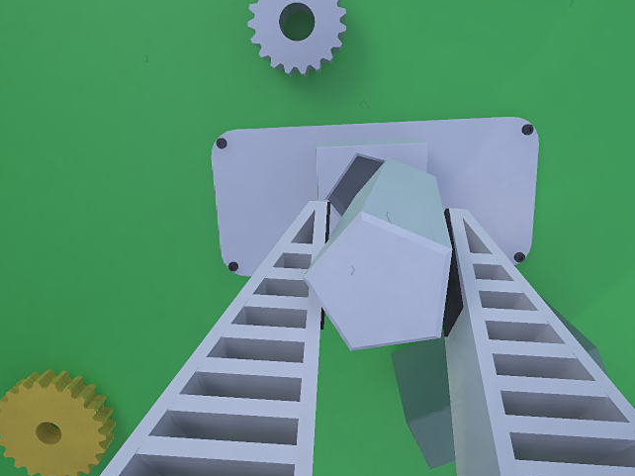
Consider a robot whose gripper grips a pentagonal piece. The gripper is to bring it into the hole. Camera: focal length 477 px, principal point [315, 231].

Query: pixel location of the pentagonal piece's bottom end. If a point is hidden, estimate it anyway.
[398, 197]

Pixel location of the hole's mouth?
[372, 198]

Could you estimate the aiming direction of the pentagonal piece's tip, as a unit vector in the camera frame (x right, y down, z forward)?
[0.20, -0.26, 0.94]

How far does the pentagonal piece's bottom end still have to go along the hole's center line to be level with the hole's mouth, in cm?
Unclear when looking along the axis: roughly 0 to 1 cm. A side view would help.

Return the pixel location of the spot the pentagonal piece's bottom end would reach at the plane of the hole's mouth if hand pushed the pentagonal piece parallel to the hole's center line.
[397, 196]

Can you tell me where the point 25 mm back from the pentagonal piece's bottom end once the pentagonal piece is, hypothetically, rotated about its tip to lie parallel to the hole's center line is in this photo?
[408, 212]

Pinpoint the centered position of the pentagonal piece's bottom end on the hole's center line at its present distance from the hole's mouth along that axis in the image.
[372, 199]

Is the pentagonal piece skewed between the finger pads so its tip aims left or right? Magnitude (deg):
10° right

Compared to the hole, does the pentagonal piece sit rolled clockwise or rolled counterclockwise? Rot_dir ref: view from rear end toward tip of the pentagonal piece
clockwise

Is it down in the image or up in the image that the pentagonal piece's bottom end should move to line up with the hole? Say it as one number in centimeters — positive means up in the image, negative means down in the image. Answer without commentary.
-0.1

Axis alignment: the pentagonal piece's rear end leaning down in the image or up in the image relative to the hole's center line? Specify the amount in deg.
1° down

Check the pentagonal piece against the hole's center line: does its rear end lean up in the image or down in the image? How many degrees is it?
1° down

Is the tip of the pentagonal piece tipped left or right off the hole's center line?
right

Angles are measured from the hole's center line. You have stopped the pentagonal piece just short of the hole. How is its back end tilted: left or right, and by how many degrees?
Left, 10°
